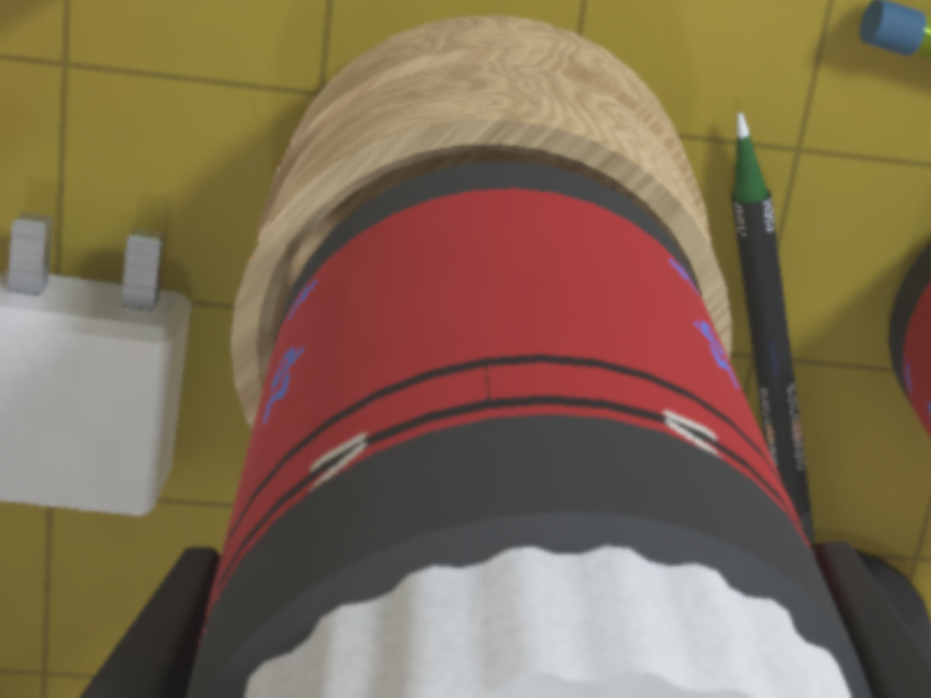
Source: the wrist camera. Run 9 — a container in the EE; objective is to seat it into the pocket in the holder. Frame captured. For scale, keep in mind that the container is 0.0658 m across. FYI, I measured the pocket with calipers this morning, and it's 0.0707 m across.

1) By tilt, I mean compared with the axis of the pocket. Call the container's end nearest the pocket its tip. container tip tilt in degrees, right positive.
-2.9

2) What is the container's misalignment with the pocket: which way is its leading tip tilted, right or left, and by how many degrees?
Left, 2.9 degrees

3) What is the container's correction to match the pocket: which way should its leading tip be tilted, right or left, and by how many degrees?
Right, 2.9 degrees

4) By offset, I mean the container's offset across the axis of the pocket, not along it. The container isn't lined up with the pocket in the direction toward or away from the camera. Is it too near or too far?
Too near

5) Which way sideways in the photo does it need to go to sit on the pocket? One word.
left

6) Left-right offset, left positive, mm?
-1.4 mm

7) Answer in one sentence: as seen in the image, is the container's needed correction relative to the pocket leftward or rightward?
Its needed correction is leftward.
